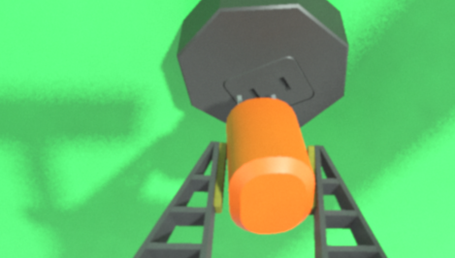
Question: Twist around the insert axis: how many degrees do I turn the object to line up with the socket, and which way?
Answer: 29°, counterclockwise

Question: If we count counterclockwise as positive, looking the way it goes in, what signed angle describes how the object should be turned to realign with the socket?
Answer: 29°

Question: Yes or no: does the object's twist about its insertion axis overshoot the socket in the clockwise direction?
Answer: Yes

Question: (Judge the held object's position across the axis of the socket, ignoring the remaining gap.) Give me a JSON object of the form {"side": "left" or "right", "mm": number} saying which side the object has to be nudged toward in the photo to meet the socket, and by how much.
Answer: {"side": "right", "mm": 5.2}

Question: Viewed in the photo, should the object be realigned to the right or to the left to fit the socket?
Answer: Right

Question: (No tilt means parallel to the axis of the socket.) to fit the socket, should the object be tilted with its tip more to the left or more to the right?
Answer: right

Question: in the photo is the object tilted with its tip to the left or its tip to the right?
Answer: left

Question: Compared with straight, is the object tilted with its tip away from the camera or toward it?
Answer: It's tilted with its tip away from the camera.

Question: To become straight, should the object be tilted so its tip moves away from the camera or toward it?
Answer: It should be tilted so its tip moves toward the camera.

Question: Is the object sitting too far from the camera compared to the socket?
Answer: Yes

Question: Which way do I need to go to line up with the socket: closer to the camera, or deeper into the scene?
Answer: Closer to the camera.
